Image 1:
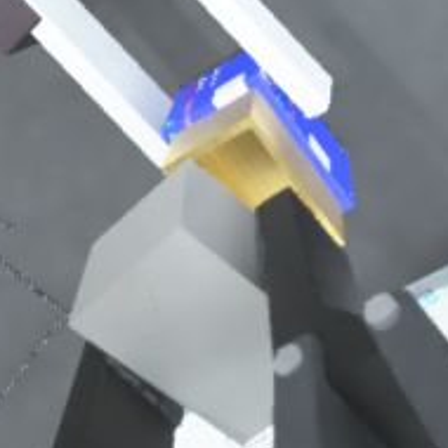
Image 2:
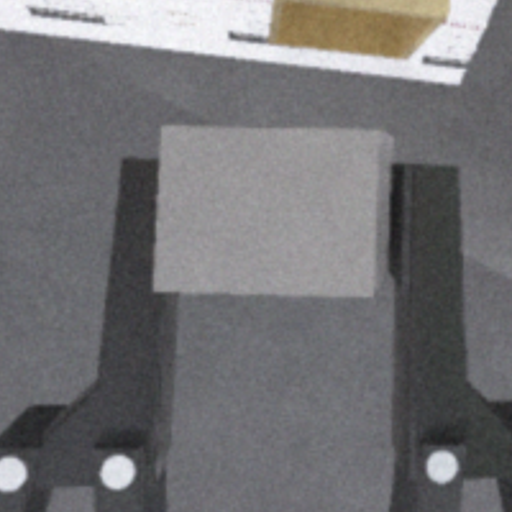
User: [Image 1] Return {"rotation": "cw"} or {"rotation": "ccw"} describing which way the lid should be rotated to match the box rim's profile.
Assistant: {"rotation": "cw"}
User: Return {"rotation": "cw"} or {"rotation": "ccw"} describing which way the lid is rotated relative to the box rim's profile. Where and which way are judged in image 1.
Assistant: {"rotation": "ccw"}
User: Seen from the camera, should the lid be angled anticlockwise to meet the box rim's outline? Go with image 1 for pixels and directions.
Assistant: No
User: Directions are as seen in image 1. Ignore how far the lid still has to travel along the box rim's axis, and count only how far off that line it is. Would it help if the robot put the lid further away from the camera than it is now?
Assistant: No
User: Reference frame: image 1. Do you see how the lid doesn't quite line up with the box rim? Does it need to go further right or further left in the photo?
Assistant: It needs to go further right.
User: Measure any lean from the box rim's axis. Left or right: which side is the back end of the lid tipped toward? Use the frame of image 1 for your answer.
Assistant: Right
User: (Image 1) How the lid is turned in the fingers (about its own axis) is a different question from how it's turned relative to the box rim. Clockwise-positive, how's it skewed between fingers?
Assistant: -9°
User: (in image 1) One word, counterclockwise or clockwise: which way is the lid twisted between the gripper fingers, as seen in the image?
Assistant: counterclockwise
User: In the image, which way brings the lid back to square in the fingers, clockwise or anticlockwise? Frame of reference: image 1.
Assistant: clockwise
